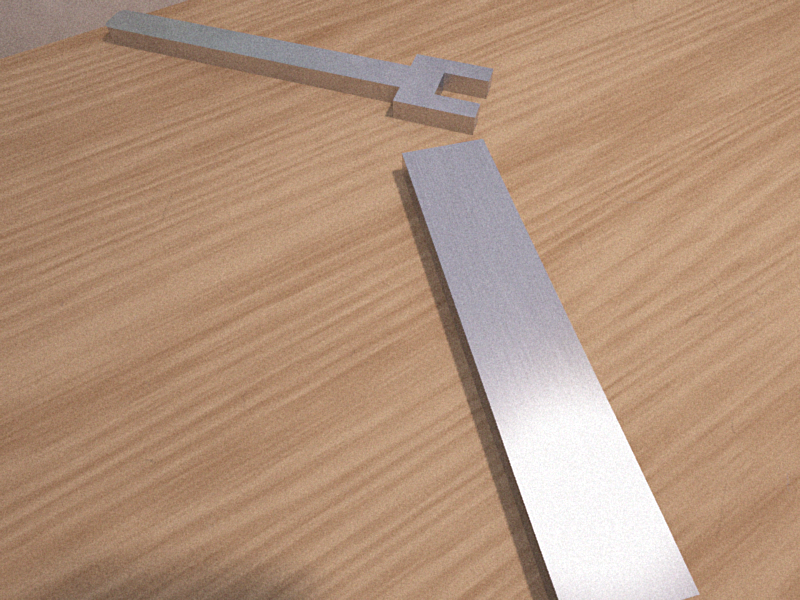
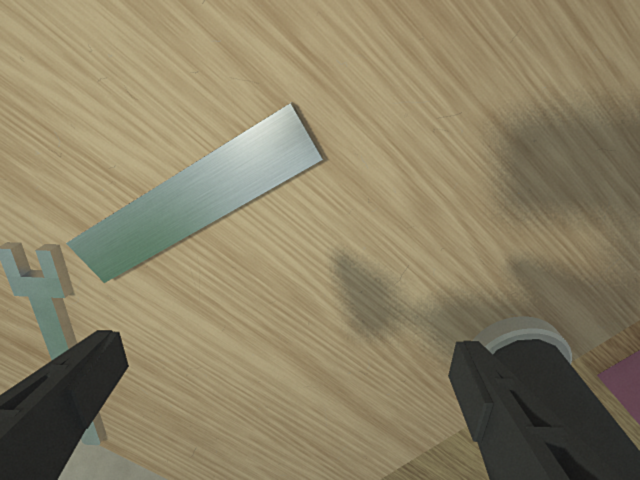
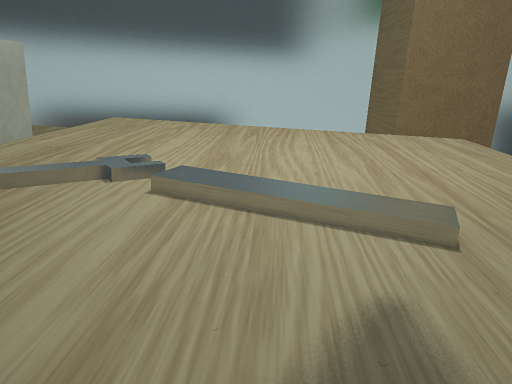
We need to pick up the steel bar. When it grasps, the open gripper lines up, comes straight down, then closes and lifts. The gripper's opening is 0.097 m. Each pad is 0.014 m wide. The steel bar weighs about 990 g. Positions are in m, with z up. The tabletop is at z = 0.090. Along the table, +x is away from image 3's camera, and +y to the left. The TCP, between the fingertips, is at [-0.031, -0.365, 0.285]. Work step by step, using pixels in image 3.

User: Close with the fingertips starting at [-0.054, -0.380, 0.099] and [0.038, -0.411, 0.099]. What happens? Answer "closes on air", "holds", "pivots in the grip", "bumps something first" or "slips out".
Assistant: Open fingertips: [480, 253] and [454, 202]
Their height above the table: 0.009 m
Way in: clear.
The fingers overlap it by 0.005 m from their tips.
They meet a corner or a slope.
That's too steep for friction to hold.
Answer: slips out
